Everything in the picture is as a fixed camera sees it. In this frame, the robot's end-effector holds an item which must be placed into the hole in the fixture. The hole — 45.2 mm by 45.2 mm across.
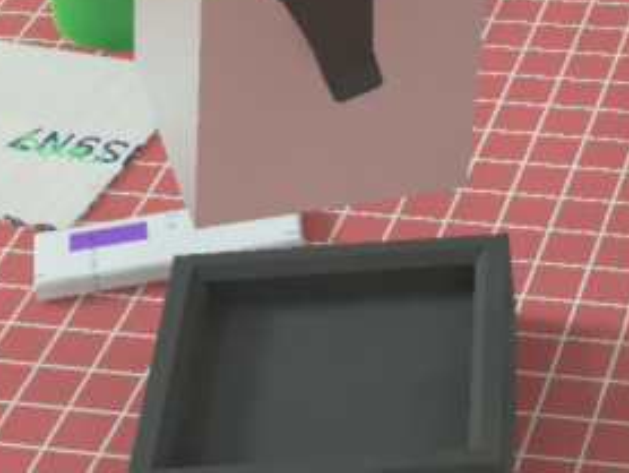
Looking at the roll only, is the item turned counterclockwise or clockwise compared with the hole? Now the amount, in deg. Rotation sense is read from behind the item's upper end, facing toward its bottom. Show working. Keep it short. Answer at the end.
Across its bottom, its midline runs from (163, 144) to (424, 108)
Matched to the hole, that would run from (161, 116) to (431, 136)
So it's rolled about 20° counterclockwise
Answer: counterclockwise, 20°
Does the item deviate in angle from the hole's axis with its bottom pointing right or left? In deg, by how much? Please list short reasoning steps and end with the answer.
Bottom at (296, 126)
10 mm back along its center line: (299, 72)
If it were straight, that would be at (288, 70)
The difference has a component of 11.0 px right
At about 6.85 px/mm, that's 11.0 / 6.85 = 1.6 mm
Its upper end leans asin(1.6 / 10) = 9° that way, so its bottom points left
Answer: left, 9°
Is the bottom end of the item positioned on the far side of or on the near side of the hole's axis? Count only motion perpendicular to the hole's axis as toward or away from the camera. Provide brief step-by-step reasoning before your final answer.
Bottom at (296, 126), hole at (328, 351)
Gap along the axis ≈ 41.4 mm
Pushed straight in, it lands at (329, 340)
Its miss has a component of 10.9 px to the far side
Scale that way ≈ 4.01 px/mm
Offset = 10.9 / 4.01 = 2.7 mm
Answer: far side
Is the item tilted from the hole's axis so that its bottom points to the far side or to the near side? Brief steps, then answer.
Bottom at (296, 126)
10 mm back along its center line: (299, 72)
If it were straight, that would be at (288, 70)
The difference has a component of 2.7 px to the near side
At about 3.62 px/mm, that's 2.7 / 3.62 = 0.7 mm
Its upper end leans asin(0.7 / 10) = 4° that way, so its bottom points to the far side
Answer: far side
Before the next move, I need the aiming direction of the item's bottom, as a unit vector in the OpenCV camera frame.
[-0.13, 0.84, 0.53]
